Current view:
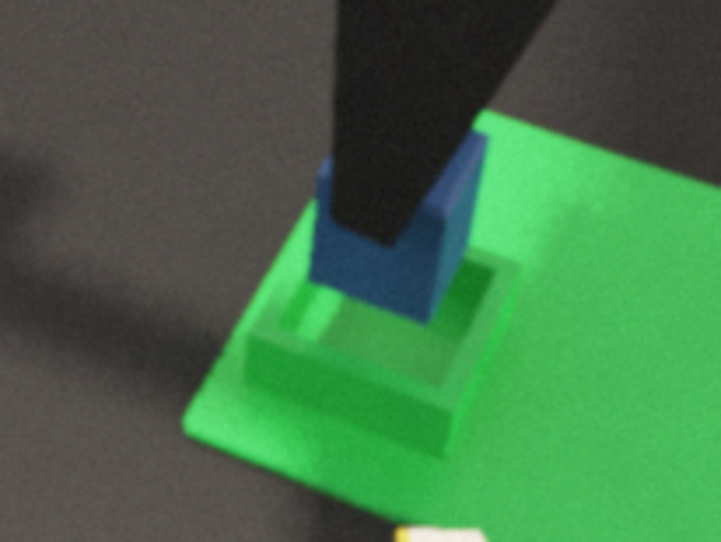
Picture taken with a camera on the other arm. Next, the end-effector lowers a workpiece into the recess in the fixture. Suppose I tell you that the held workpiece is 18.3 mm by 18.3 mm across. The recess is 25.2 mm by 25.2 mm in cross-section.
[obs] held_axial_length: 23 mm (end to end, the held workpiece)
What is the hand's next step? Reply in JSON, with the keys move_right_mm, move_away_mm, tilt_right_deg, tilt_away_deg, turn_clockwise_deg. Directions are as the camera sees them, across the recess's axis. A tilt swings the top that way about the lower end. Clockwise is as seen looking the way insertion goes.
{"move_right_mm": 0.7, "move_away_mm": 0.8, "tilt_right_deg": 0, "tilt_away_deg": 0, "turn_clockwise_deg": 0}
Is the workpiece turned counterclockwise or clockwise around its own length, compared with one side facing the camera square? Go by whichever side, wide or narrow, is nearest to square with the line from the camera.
clockwise
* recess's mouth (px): (388, 297)
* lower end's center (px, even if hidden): (388, 265)
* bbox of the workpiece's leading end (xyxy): [313, 209, 461, 324]
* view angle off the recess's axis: 41.7 degrees
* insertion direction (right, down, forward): [0.00, 0.73, 0.68]
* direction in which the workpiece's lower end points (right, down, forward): [0.00, 0.73, 0.68]
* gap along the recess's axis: 7.7 mm
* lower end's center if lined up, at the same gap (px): (393, 261)
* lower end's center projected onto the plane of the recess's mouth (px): (382, 300)
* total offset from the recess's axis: 1.1 mm
